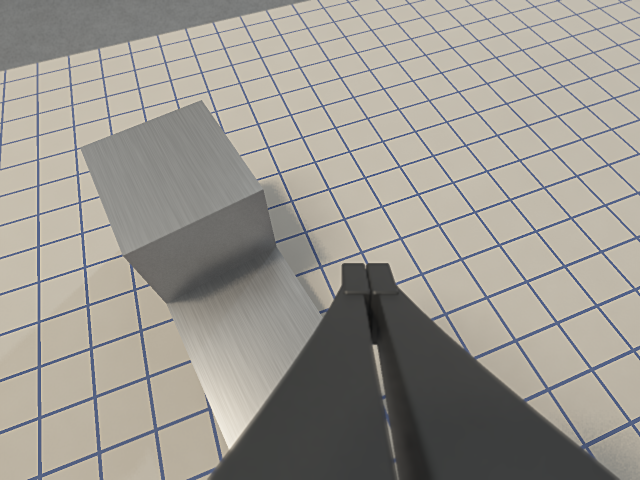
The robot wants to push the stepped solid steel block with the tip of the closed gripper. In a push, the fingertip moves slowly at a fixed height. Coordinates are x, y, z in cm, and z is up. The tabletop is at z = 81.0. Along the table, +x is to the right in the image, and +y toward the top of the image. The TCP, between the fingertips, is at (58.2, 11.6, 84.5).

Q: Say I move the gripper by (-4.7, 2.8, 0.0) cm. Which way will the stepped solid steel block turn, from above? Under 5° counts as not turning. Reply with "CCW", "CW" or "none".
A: CCW

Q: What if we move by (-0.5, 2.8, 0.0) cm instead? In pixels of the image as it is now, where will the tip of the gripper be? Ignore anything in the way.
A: (346, 212)

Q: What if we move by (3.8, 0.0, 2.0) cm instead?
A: (520, 250)

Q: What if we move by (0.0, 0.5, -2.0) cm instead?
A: (359, 297)
